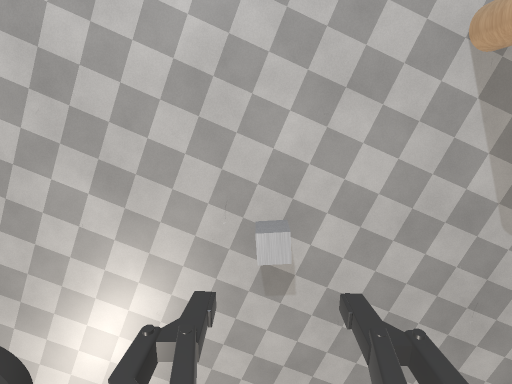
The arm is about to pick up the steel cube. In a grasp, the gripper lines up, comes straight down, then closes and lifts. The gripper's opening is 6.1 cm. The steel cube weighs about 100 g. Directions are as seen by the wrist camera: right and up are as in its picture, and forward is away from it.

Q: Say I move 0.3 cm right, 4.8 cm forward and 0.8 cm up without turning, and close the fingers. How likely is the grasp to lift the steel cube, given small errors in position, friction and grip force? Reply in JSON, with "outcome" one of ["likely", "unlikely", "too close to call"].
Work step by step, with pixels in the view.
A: Open fingertips: (230, 259) and (322, 260)
Their height above the table: 2.8 cm
Way in: clear.
Between the pads: nothing. They close 0.4 cm short of it.
Answer: {"outcome": "unlikely"}
